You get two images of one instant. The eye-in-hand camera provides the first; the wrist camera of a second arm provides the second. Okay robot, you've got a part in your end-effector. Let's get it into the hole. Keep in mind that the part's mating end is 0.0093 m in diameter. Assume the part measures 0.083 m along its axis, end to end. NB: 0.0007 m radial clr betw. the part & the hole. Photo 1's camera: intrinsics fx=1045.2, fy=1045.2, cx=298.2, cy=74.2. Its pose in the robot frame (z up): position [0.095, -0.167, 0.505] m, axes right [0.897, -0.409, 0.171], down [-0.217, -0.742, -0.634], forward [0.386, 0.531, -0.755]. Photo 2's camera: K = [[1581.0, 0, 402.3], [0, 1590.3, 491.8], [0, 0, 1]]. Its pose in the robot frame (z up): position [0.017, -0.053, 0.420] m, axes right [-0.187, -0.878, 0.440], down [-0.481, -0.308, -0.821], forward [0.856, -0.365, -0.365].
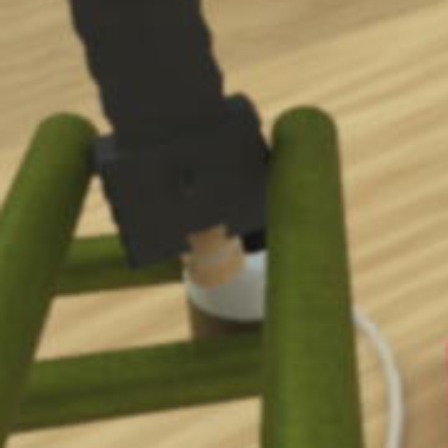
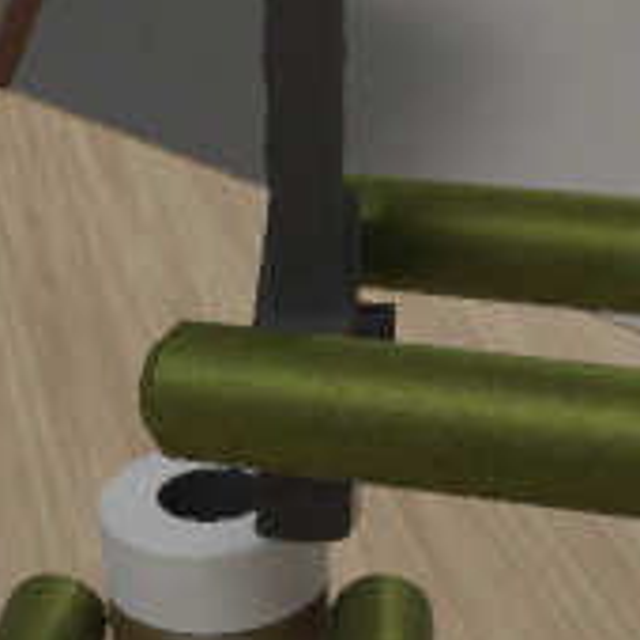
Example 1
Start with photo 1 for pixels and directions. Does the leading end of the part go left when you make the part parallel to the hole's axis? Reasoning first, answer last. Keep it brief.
Leading end at (216, 267)
30 mm back along its center line: (166, 106)
If it were straight, that would be at (202, 94)
The difference has a component of 36.3 px left
At about 7.13 px/mm, that's 36.3 / 7.13 = 5.1 mm
Its rear end leans asin(5.1 / 30) = 10° that way, so its leading end points right
Answer: Yes

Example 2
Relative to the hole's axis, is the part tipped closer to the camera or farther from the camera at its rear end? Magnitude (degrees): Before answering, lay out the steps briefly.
If it were straight, the part would be seen about 54° from end-on
It's seen about 51° from end-on
Its rear end leans 54 - 51 = 3° closer to the camera, so its leading end points farther from the camera
Answer: 3° closer

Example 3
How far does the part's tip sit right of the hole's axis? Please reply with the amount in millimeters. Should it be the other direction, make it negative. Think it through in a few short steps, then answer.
Leading end at (216, 267), hole at (246, 236)
Gap along the axis ≈ 2.0 mm
Pushed straight in, it lands at (217, 277)
Its miss has a component of 32.6 px left
Scale that way ≈ 6.27 px/mm
Offset = 32.6 / 6.27 = 5.2 mm
Answer: -5.2

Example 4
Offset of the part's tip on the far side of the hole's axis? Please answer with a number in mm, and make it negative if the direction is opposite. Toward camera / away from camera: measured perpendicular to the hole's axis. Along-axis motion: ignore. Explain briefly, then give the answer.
Photo 1: leading end at (216, 267), hole at (246, 236)
Photo 2: leading end at (309, 512), hole at (212, 493)
Let g be the gap along the axis, d the offset away from photo 1's camera, and s the offset to the right in photo 1
s ≈ -5.2 mm
In photo 1 it looks -4.4 mm out along the axis: 0.82 g + 0.57 d + 0.01 s = -4.4
In photo 2 it looks 8.5 mm across the axis (right is positive): -0.95 d + 0.3 s = 8.5
Solving: g = 2.1 mm, d = -10.6 mm
Answer: -10.6
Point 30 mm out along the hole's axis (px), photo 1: (236, 72)
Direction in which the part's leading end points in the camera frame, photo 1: [0.19, 0.84, 0.50]
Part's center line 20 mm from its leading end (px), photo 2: (308, 325)
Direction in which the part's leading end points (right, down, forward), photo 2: [-0.03, 0.77, 0.64]
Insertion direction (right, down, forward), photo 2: [0.00, 0.87, 0.49]
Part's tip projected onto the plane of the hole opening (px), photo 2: (310, 531)

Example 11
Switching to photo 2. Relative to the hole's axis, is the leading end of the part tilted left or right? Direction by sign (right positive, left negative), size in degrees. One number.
-1

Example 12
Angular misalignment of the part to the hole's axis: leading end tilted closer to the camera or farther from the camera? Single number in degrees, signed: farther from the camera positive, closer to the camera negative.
10

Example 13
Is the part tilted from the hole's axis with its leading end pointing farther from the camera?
Yes

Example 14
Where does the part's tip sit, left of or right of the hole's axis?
Right

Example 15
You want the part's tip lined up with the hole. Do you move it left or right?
Left
